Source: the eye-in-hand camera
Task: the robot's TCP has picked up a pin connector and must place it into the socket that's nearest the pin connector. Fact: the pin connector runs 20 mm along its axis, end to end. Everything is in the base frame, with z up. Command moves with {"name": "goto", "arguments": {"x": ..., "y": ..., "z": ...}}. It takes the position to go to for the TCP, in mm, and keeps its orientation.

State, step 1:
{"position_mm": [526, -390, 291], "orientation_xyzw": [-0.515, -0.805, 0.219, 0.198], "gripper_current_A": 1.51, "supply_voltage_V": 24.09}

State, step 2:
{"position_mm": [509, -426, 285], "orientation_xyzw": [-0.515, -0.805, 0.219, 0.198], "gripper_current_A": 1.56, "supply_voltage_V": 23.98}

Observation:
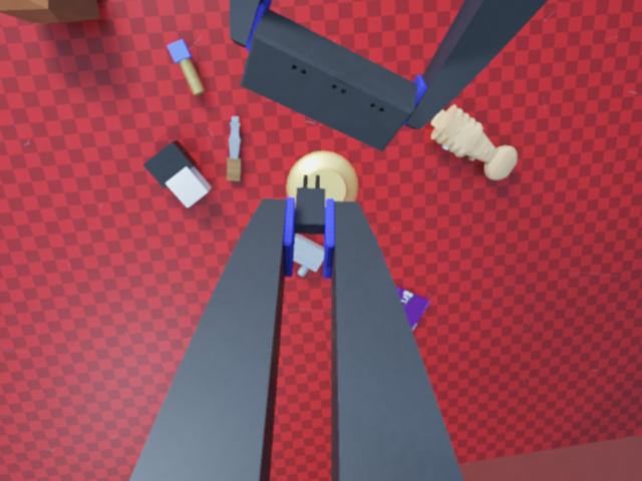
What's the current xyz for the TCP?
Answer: [509, -426, 285]

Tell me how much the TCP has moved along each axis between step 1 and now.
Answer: [-17, -36, -6]

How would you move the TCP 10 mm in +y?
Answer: {"name": "goto", "arguments": {"x": 509, "y": -416, "z": 285}}
